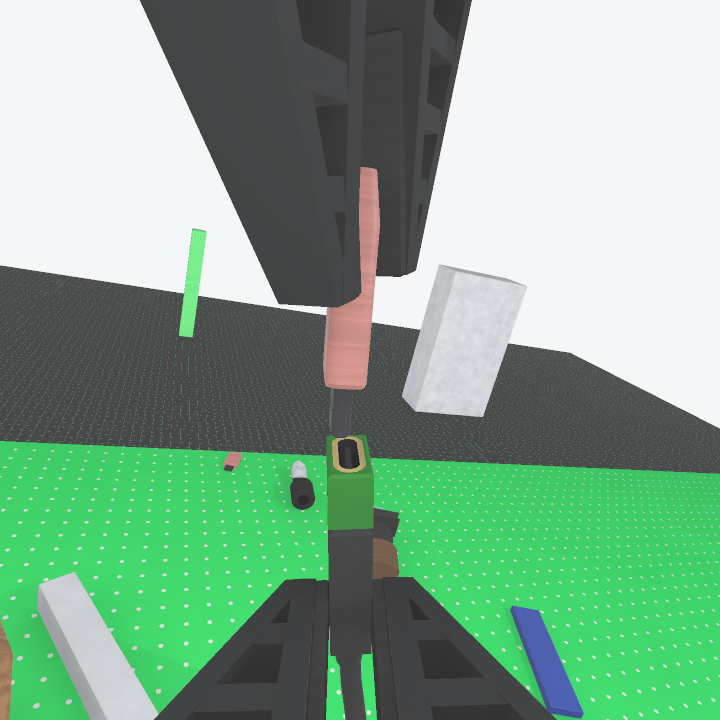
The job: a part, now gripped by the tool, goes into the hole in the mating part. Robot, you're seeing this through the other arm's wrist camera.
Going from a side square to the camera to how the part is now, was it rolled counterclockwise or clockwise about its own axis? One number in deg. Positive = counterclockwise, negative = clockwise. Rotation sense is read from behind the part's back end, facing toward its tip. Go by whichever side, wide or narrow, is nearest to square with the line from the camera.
4

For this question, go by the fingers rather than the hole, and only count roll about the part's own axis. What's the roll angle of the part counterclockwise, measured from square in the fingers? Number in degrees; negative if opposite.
29
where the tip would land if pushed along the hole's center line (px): (339, 454)
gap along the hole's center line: 3.9 mm

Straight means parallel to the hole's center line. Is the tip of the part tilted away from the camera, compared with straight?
No

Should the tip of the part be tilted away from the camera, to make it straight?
Yes
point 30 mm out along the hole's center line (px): (347, 226)
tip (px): (338, 428)
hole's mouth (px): (348, 453)
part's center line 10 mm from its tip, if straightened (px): (338, 357)
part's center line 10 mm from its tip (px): (344, 354)
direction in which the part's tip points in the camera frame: [-0.08, 0.98, 0.18]

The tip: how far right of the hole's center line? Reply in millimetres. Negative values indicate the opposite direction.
-1.3

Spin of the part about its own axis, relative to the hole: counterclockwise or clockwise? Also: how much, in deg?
0 deg
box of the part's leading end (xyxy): [328, 419, 349, 438]
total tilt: 9 deg
